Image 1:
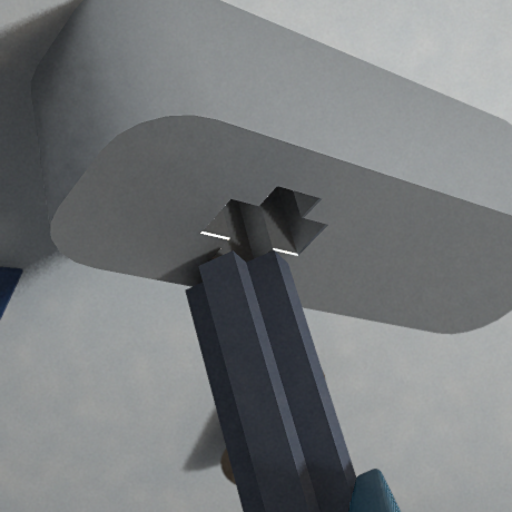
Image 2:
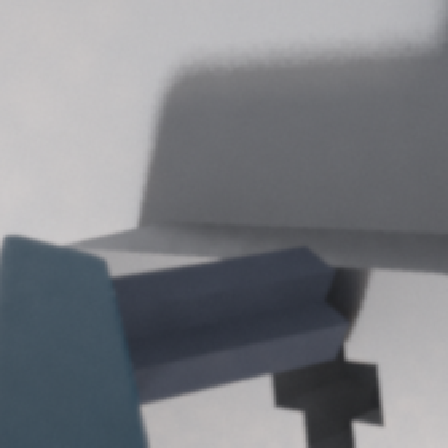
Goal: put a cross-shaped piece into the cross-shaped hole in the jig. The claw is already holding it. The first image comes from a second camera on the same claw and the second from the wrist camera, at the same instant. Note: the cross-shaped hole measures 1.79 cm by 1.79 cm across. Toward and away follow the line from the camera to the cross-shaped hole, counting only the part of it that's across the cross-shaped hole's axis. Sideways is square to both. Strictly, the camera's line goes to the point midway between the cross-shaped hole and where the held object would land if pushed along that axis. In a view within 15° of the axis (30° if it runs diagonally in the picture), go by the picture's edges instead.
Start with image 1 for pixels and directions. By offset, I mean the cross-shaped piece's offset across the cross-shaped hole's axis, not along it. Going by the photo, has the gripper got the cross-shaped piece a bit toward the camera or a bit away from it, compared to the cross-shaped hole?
A bit away from the camera, 9 mm.
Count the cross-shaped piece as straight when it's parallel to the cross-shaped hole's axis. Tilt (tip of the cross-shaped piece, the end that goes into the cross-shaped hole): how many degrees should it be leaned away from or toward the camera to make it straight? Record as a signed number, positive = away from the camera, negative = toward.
5.6°
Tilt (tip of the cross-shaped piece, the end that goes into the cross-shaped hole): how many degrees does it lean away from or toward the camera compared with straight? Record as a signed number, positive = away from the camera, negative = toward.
-5.6°
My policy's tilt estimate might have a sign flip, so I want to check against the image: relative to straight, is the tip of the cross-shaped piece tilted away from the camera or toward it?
The tip is tilted toward the camera.
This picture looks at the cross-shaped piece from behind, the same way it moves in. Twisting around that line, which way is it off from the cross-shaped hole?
Clockwise.
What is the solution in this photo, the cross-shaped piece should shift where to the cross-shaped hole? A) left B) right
B
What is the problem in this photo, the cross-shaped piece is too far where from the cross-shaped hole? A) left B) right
A
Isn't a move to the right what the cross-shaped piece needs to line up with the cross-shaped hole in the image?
Yes
